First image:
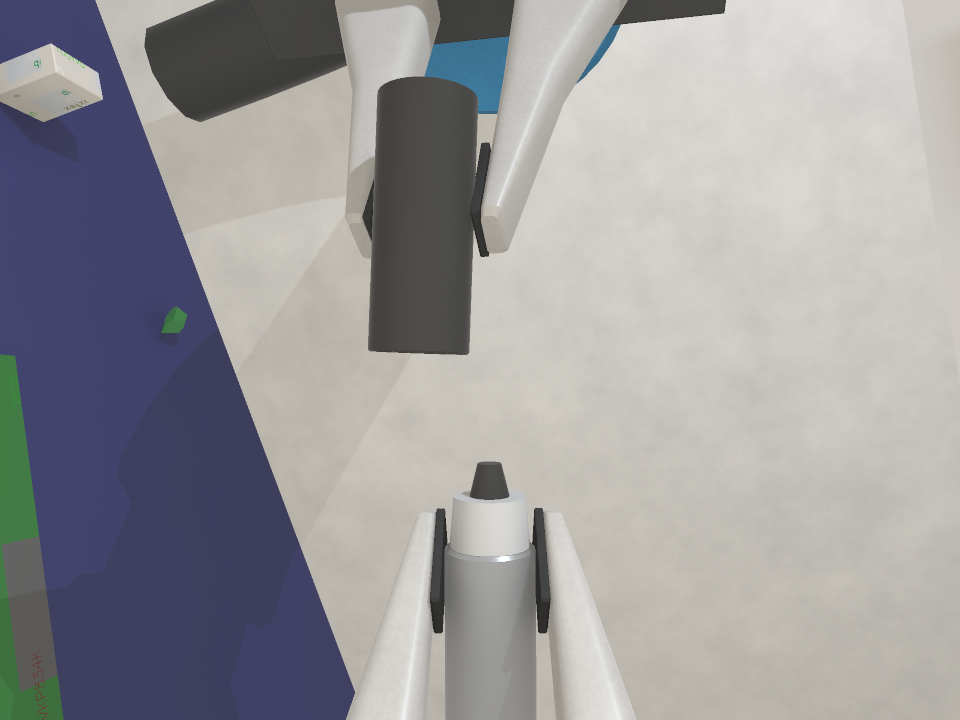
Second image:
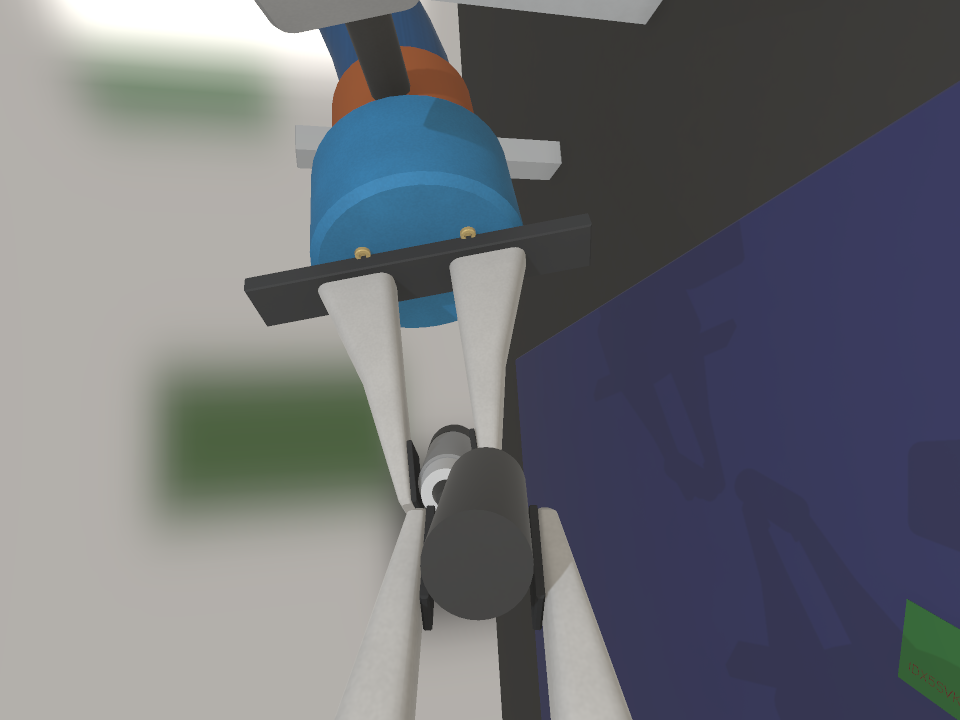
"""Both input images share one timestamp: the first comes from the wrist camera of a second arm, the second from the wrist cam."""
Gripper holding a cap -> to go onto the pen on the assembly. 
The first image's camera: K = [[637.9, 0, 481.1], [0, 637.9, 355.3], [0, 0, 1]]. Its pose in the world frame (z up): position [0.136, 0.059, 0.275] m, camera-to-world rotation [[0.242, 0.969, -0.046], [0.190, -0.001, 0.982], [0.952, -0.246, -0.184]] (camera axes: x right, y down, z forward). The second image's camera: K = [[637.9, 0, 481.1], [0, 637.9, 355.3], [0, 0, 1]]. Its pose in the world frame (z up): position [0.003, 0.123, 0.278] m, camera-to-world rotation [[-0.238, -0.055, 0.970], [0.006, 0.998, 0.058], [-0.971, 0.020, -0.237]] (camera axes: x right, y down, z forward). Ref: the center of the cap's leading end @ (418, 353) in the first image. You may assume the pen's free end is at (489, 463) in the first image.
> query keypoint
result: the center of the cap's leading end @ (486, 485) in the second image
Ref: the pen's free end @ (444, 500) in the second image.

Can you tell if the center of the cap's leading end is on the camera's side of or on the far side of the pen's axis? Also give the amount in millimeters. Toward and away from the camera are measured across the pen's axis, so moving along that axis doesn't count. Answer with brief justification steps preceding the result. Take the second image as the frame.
The second image: leading end at (486, 485), pen at (444, 500)
The first image: leading end at (418, 353), pen at (489, 463)
Let g be the gap along the axis, d the offset away from the second image's camera, and s the offset to the right in the second image
s ≈ 8.9 mm
In the second image it looks -4.4 mm out along the axis: 0.3 g + 0.95 d - 0.09 s = -4.4
In the first image it looks 17.4 mm out along the axis: 0.99 g + 0.14 d + 0.04 s = 17.4
Solving: g = 18.6 mm, d = -9.7 mm
So: 9.7 mm to the camera's side
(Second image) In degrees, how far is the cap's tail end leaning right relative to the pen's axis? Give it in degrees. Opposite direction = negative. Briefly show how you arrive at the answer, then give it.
Leading end at (486, 485)
30 mm back along its center line: (480, 537)
If it were straight, that would be at (488, 538)
The difference has a component of 8.1 px left
At about 6.29 px/mm, that's 8.1 / 6.29 = 1.3 mm
Its tail end leans asin(1.3 / 30) = 2° that way, so its leading end points right
So: -2
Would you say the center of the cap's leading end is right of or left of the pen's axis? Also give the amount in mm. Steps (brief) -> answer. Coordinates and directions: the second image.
Leading end at (486, 485), pen at (444, 500)
Gap along the axis ≈ 18.6 mm
Pushed straight on, it lands at (485, 463)
Its miss has a component of 37.7 px right
Scale that way ≈ 4.25 px/mm
Offset = 37.7 / 4.25 = 8.9 mm
So: 8.9 mm right
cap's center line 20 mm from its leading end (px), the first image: (423, 228)
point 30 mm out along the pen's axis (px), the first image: (488, 287)
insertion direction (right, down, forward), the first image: [0.01, 1.00, -0.02]
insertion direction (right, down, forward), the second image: [0.00, -0.08, 1.00]
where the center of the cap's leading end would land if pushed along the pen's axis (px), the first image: (419, 469)
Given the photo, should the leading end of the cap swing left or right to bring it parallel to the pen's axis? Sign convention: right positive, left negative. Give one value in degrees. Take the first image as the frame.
2
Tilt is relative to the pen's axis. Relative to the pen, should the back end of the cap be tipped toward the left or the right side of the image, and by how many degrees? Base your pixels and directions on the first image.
Toward the left side, 2 degrees
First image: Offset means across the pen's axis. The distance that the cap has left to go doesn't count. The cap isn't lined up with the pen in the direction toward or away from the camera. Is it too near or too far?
Too near
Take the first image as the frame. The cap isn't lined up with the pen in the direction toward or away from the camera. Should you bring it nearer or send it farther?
Farther
